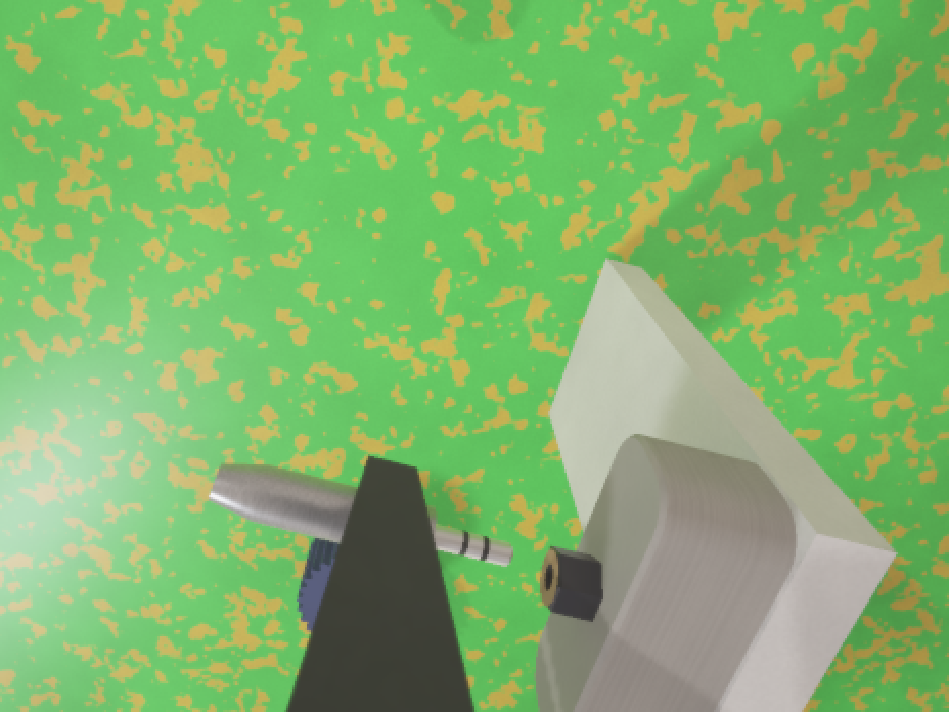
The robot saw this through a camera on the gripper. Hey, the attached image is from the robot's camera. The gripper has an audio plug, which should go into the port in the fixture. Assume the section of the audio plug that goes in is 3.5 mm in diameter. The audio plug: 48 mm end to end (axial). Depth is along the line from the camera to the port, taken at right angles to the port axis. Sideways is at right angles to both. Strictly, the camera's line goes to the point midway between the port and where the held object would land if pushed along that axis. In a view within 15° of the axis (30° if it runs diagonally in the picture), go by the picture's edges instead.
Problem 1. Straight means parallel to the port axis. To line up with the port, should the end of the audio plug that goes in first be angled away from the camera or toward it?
toward
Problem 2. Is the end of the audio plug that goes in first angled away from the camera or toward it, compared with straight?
away
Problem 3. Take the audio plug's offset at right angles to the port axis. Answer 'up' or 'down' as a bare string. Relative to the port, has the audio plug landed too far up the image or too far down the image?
up
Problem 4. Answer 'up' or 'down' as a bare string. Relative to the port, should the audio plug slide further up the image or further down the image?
down
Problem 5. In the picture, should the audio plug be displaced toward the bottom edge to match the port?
Yes
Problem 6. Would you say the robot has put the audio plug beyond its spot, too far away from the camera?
No
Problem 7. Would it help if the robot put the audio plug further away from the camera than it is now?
Yes
